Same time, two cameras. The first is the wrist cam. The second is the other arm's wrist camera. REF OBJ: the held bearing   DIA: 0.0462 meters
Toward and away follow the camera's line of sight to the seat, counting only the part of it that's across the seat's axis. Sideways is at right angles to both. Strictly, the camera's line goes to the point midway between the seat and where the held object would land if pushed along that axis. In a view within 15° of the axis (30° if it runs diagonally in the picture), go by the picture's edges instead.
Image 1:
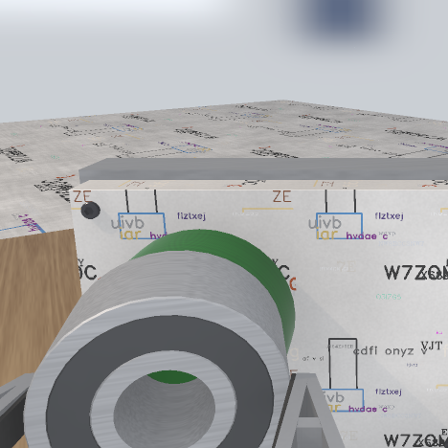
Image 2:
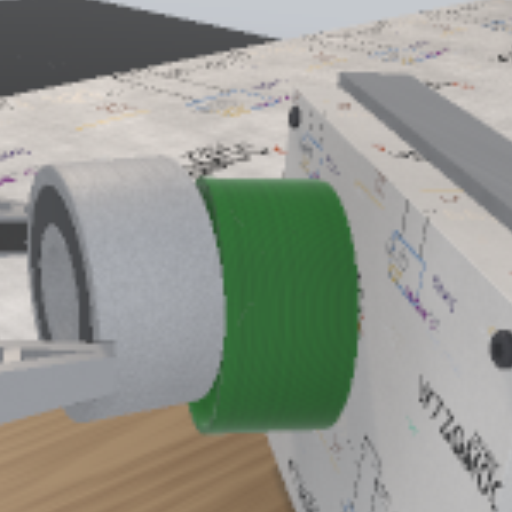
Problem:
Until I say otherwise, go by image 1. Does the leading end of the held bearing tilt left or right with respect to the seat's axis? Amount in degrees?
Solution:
12° left

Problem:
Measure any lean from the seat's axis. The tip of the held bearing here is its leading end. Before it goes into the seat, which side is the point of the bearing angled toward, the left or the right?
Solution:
It's angled toward the left.

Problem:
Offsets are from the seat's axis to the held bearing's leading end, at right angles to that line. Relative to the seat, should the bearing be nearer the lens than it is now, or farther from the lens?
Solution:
Farther

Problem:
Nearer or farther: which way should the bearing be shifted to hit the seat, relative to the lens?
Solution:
Farther
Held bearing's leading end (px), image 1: (177, 348)
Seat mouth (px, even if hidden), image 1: (173, 363)
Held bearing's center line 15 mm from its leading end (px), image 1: (169, 390)
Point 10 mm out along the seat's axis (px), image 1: (156, 390)
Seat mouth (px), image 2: (198, 305)
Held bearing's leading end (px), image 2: (172, 278)
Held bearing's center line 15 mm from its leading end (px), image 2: (95, 289)
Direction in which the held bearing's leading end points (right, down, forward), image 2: [0.91, -0.12, 0.40]
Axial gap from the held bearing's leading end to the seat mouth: 6 mm
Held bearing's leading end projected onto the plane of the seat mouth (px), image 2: (204, 278)
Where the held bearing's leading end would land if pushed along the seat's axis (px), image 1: (187, 333)
